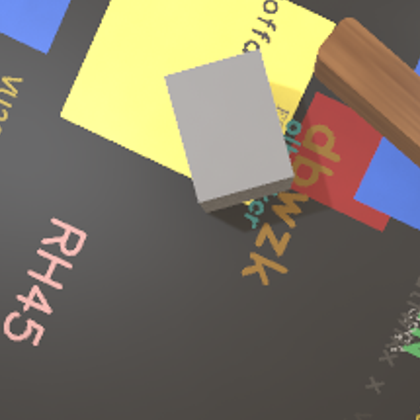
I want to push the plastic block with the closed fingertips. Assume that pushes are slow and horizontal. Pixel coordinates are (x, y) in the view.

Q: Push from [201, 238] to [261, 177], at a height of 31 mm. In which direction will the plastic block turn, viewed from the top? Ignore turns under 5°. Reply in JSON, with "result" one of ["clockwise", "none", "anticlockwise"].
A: {"result": "anticlockwise"}
